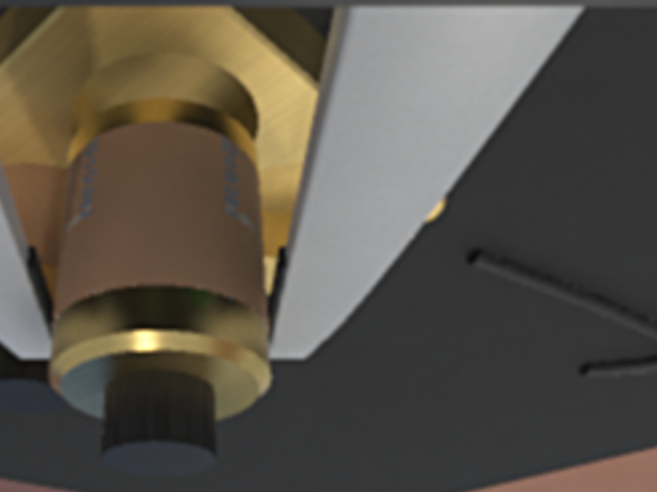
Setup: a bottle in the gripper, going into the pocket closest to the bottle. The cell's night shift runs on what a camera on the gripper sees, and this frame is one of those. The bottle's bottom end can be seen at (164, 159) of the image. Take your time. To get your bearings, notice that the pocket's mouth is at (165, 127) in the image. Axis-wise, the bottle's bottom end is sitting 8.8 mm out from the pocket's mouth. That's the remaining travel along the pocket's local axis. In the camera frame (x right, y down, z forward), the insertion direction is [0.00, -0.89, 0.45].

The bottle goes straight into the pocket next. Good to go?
Yes. It's lined up and straight, so guide it straight in.
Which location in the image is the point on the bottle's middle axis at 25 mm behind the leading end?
(162, 265)
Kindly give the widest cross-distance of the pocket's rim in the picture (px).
189
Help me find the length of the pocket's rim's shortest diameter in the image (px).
133
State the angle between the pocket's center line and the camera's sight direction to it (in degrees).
47
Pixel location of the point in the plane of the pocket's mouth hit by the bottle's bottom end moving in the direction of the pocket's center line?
(164, 126)
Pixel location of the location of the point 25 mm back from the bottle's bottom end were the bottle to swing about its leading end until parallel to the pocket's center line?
(162, 265)
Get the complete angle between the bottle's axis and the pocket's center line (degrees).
0
